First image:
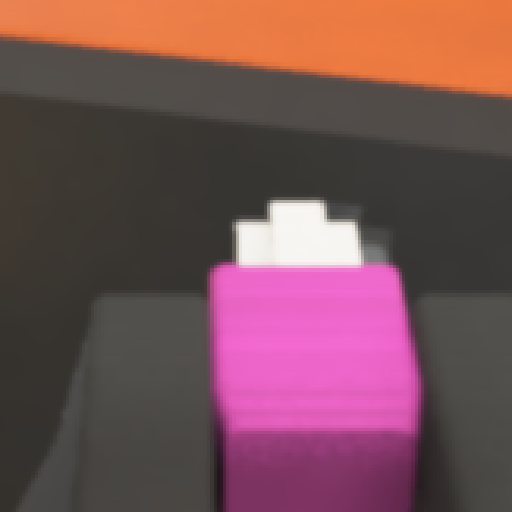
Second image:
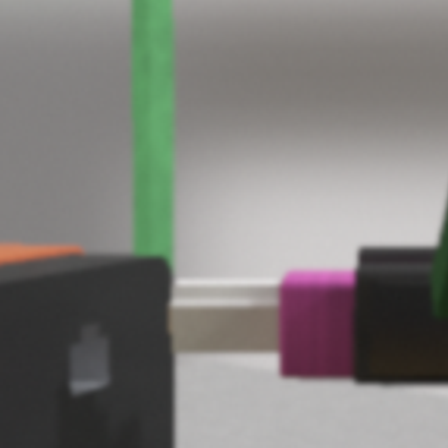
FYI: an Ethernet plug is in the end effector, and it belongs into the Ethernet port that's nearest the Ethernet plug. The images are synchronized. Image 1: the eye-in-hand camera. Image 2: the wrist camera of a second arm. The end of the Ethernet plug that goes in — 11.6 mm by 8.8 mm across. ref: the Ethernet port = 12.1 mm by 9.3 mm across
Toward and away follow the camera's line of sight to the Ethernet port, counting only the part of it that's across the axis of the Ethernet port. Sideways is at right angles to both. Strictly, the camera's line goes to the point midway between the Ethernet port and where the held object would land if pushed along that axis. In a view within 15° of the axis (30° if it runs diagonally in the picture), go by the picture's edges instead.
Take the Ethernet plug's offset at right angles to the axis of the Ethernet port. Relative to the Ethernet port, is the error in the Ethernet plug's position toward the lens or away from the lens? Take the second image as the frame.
Toward the lens
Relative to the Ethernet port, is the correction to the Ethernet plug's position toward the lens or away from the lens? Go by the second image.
Away from the lens
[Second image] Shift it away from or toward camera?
Away
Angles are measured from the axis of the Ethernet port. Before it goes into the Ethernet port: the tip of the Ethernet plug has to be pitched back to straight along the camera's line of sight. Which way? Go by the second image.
Away from the lens
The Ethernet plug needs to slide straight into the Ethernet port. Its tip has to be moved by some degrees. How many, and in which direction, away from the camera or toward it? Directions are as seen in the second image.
16 degrees, away from the camera.
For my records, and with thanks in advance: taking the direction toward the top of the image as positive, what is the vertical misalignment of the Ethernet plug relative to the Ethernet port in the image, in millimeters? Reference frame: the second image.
+6.6 mm
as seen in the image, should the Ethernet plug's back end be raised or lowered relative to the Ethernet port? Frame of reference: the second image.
it should be lowered.
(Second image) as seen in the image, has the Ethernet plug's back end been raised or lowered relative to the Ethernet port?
it's been raised.
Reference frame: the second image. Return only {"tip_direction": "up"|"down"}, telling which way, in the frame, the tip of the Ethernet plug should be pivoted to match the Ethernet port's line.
{"tip_direction": "up"}
